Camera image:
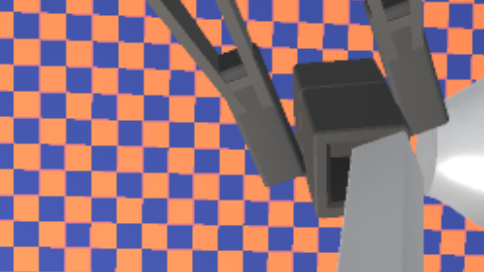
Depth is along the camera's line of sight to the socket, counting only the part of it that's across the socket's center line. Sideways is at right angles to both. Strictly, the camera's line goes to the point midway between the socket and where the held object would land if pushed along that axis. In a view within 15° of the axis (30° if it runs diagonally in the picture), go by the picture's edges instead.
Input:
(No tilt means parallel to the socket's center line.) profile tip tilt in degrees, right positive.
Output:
11

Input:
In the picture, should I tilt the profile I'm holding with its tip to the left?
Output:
Yes

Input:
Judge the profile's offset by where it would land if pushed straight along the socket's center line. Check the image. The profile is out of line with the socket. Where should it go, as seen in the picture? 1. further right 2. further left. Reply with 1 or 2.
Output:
2

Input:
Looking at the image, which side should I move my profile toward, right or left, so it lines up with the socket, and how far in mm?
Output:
Left, 5 mm

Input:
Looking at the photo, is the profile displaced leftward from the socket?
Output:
No

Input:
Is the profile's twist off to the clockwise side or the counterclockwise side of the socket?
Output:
counterclockwise

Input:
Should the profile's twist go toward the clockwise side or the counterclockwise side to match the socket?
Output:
clockwise

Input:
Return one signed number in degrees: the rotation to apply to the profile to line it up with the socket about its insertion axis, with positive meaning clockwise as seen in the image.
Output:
21

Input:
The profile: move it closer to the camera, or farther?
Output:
Farther

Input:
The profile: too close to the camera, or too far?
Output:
Too close

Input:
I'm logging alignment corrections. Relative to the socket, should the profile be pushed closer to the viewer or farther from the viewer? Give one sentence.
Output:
It should be pushed farther from the viewer.
